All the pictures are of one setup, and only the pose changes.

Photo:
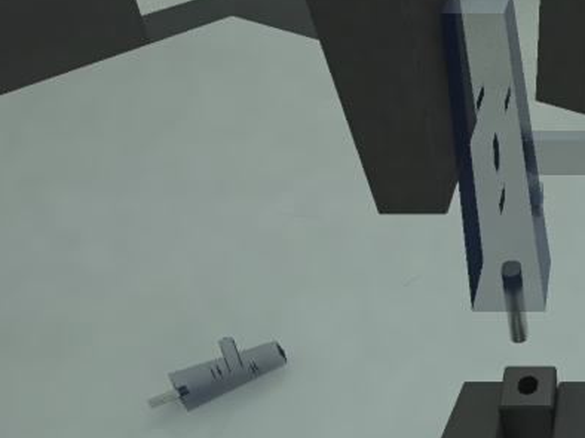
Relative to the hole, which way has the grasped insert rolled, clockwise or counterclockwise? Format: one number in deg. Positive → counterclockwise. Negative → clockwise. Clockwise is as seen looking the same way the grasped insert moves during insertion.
0.0
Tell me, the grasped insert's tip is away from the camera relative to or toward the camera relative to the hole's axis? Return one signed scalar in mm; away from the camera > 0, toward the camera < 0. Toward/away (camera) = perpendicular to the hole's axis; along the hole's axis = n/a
1.1
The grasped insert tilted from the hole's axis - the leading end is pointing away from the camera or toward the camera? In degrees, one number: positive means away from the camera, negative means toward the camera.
0.0
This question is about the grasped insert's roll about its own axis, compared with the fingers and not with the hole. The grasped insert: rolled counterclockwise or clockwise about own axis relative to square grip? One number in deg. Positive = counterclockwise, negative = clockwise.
0.0

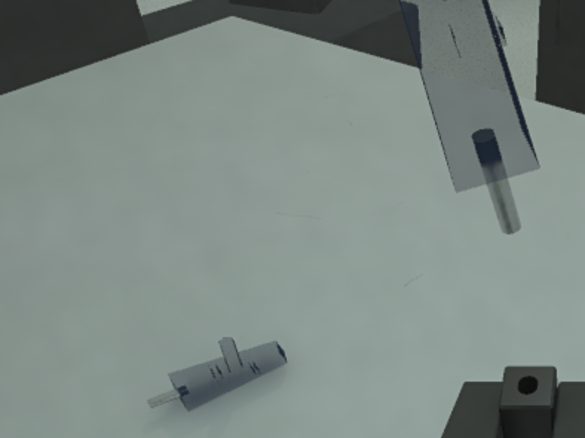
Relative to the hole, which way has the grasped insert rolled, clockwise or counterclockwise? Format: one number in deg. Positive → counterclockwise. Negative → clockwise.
16.7
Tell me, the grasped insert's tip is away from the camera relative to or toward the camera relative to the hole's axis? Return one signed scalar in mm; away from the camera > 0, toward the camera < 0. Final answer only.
-1.3
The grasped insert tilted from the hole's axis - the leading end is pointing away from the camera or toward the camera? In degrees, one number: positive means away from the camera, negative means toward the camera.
-1.9
